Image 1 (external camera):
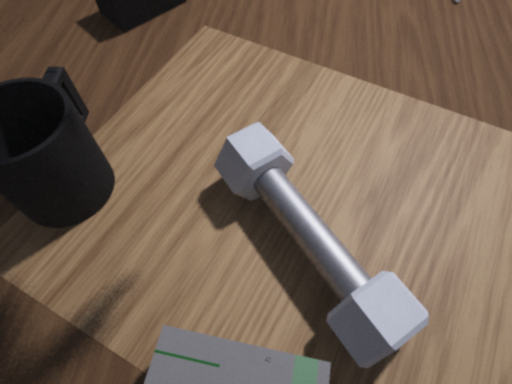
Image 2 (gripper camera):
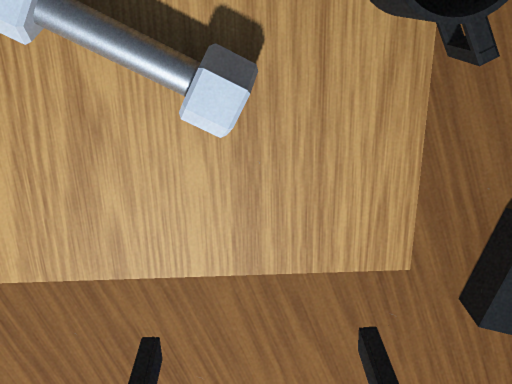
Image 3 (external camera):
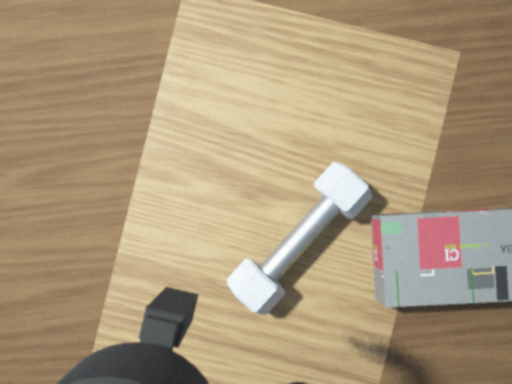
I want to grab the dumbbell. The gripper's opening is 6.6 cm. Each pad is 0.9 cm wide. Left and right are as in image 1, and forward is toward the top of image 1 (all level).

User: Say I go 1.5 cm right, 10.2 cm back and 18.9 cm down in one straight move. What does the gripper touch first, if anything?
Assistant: The dumbbell
